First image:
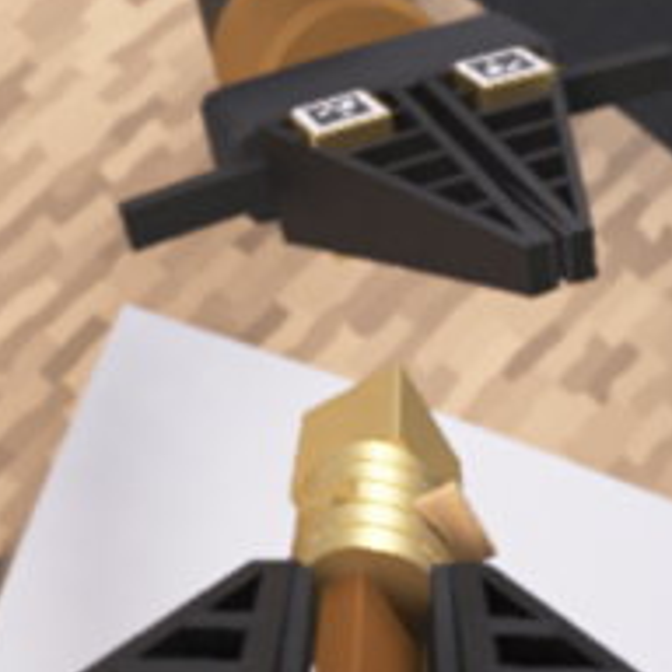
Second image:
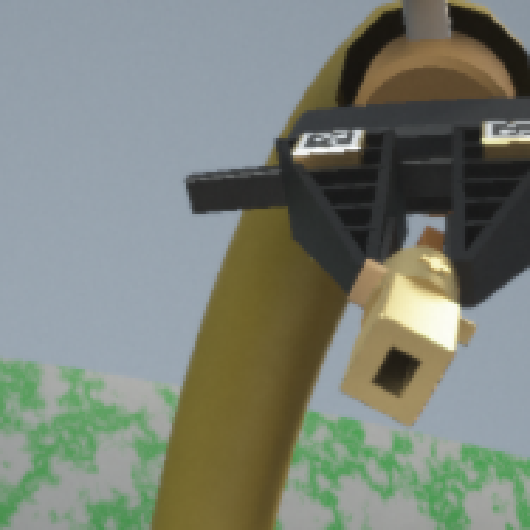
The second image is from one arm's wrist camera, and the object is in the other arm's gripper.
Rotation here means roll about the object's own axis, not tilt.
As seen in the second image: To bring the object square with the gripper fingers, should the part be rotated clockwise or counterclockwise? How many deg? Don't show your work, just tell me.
32° counterclockwise
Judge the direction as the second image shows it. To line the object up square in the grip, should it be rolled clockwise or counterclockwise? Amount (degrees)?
32° counterclockwise
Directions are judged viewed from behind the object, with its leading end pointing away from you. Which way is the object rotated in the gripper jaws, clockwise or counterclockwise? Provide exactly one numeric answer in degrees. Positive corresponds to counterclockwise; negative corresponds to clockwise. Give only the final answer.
32
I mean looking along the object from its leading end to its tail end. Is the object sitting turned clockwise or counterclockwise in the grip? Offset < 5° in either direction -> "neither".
clockwise
